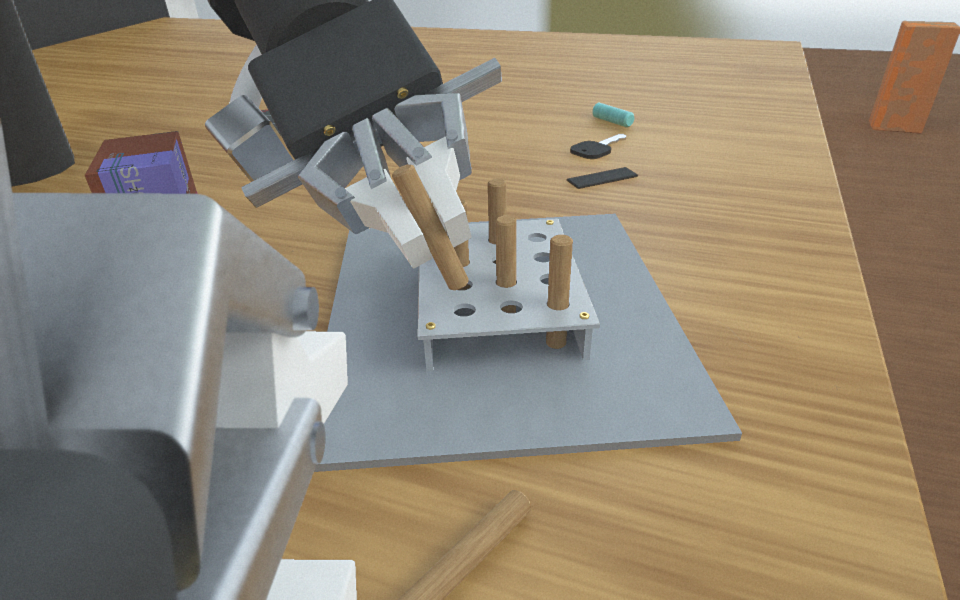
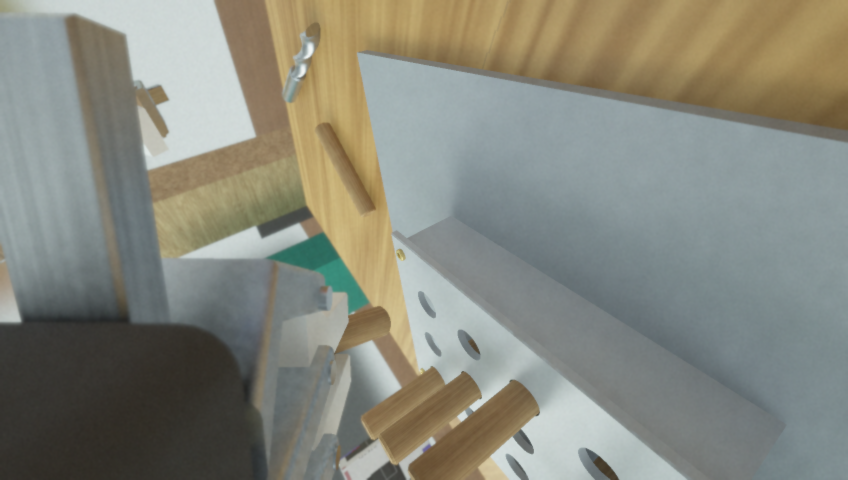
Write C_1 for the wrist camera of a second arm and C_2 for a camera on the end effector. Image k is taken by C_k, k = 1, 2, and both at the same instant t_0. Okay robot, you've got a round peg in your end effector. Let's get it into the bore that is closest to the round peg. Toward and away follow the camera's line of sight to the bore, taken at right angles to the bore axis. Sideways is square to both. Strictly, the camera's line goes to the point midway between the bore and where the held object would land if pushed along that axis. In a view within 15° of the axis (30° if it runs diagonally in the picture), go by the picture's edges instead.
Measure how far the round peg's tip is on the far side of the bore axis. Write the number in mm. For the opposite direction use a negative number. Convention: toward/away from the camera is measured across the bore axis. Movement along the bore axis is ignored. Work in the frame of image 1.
-2.5

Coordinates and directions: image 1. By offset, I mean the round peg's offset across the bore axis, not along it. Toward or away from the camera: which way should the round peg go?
Away from the camera

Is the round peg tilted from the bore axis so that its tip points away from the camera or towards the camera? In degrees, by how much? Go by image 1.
towards, 4°

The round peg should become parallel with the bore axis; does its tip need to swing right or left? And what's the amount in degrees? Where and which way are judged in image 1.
left, 21°

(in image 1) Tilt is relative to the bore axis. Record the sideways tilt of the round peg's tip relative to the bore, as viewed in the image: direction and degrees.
Right, 21°

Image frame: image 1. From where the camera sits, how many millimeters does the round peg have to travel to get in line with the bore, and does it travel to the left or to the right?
1.6 mm, to the right

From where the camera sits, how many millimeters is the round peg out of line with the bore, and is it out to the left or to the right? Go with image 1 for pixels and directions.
1.6 mm, to the left

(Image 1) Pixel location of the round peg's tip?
(459, 284)

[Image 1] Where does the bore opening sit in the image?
(464, 309)

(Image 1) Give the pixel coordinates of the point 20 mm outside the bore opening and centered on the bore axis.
(462, 270)

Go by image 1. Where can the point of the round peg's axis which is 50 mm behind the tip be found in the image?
(406, 179)

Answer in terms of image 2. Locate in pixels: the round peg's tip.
(383, 319)

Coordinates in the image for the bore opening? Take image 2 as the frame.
(426, 304)

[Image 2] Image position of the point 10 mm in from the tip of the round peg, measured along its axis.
(355, 329)

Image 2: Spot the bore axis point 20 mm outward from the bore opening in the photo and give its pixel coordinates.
(373, 337)

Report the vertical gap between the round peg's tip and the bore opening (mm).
14.7 mm

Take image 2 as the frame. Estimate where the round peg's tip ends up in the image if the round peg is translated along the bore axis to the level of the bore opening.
(421, 297)

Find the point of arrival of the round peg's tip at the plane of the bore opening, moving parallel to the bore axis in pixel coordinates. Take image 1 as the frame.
(460, 313)
